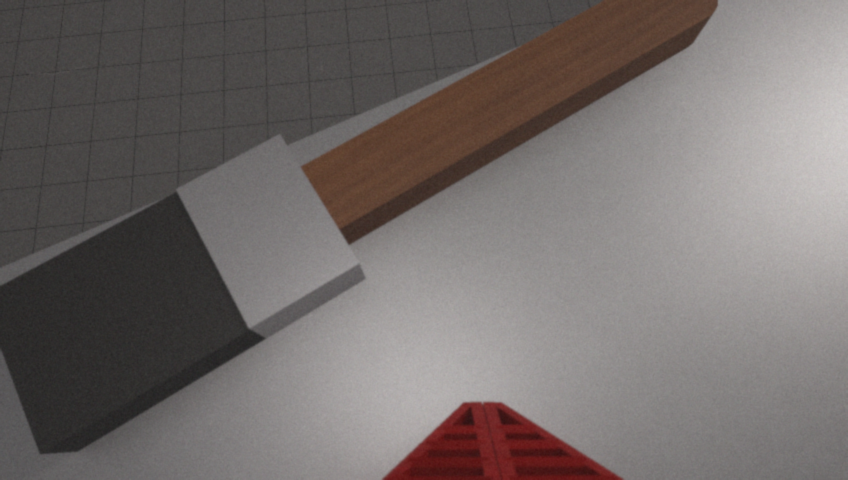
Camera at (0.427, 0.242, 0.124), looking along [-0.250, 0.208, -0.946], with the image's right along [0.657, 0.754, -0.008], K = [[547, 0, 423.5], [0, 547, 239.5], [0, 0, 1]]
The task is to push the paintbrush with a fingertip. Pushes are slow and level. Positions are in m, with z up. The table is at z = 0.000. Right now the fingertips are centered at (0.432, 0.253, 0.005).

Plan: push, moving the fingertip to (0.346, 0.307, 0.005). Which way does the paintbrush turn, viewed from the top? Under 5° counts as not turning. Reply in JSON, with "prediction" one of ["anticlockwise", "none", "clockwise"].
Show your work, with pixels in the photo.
The push goes from (482, 412) to (410, 20).
In the photo, it goes mostly up.
The center of mass is at (346, 194).
The push's line passes right of the center of mass.
Pushing up, right of the center of mass, turns it counterclockwise.
Answer: {"prediction": "anticlockwise"}
